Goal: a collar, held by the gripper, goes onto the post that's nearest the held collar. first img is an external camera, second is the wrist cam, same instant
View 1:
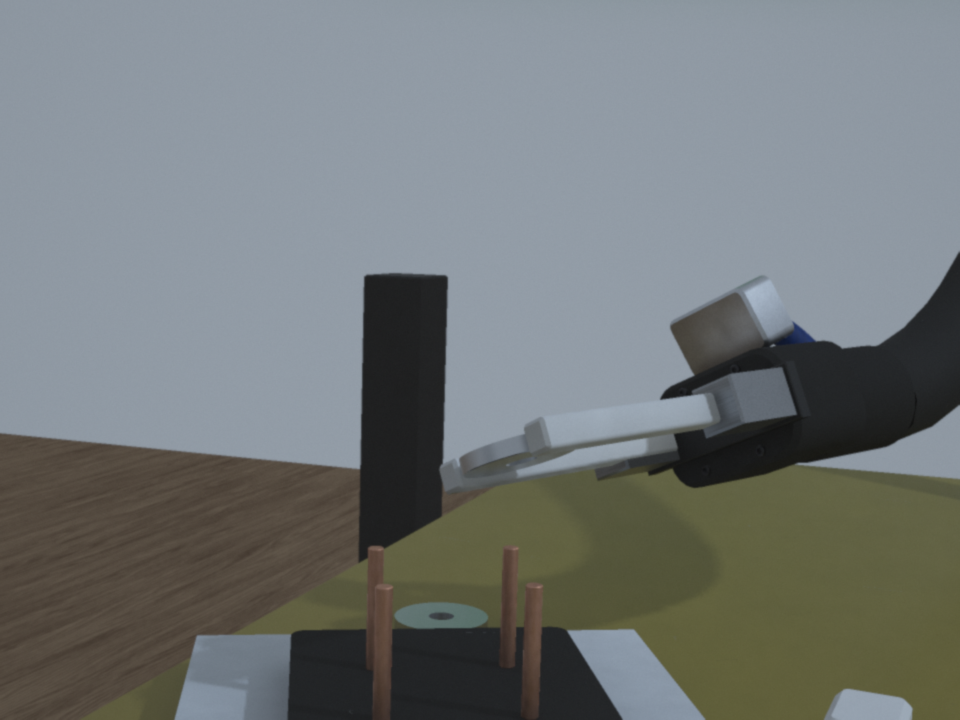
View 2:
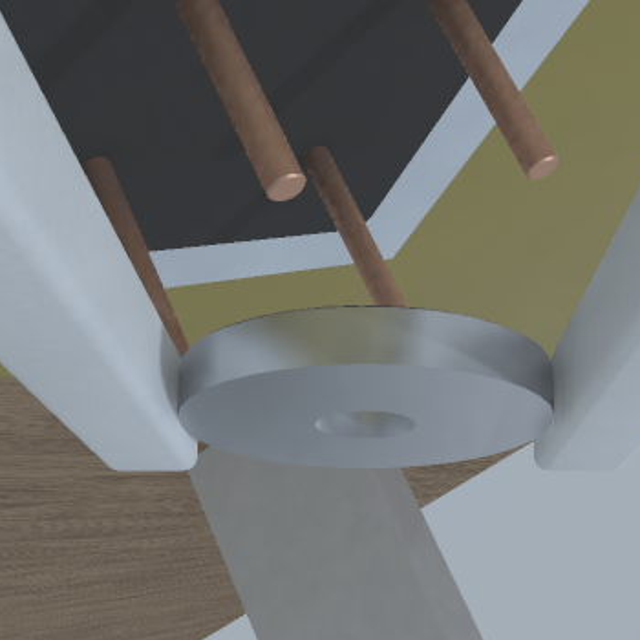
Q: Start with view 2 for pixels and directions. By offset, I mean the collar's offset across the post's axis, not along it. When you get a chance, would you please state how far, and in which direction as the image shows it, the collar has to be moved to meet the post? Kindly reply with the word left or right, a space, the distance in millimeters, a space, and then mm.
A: right 1.4 mm

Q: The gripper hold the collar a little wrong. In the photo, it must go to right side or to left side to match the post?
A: Right side

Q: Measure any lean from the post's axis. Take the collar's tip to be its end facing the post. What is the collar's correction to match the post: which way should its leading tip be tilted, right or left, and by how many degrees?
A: Left, 24 degrees

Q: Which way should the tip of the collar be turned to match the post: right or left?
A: Left

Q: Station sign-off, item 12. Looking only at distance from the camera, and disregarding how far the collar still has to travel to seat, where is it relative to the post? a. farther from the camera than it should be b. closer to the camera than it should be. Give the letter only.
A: b

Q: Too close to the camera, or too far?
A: Too close.

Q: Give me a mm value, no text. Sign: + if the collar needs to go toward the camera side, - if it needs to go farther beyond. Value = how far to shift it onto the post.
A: -6.1
